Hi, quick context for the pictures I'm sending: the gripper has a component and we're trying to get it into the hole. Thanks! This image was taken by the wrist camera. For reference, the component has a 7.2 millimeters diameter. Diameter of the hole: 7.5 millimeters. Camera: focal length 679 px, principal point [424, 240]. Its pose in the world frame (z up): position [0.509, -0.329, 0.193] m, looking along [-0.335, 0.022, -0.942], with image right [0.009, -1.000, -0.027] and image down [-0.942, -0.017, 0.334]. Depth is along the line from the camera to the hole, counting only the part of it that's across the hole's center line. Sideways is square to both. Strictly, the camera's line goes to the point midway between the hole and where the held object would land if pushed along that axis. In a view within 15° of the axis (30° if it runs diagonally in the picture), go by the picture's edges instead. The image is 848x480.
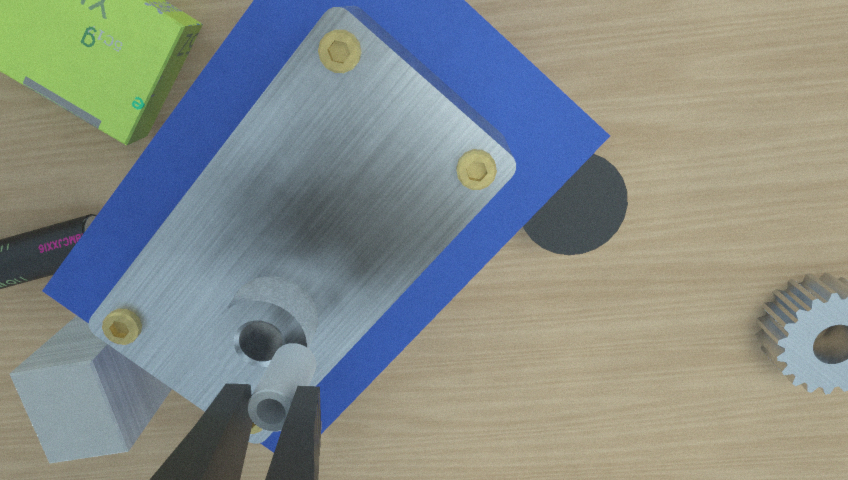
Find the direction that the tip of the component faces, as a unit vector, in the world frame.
[0.00, -0.04, -1.00]
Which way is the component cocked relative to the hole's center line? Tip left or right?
right
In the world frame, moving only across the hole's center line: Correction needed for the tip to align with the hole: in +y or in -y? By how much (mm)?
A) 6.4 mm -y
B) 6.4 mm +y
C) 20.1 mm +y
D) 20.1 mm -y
B
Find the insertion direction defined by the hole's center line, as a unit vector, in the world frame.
[0.00, 0.00, -1.00]
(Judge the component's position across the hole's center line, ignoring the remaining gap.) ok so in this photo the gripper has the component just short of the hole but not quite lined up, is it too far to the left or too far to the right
too far to the right
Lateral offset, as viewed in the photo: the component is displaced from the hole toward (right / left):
Right
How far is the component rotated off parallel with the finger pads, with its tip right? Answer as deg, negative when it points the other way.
4
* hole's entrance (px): [259, 344]
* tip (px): [295, 362]
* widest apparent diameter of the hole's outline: 45 px
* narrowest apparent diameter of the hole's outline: 38 px
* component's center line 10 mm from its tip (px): [278, 395]
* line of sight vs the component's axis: 33 deg
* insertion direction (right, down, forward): [0.03, -0.33, 0.94]
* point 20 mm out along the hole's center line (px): [223, 412]
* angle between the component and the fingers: 11 deg
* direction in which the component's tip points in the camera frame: [0.07, -0.33, 0.94]
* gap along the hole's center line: 2.5 mm
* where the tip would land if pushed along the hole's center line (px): [298, 355]
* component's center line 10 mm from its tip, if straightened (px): [281, 395]
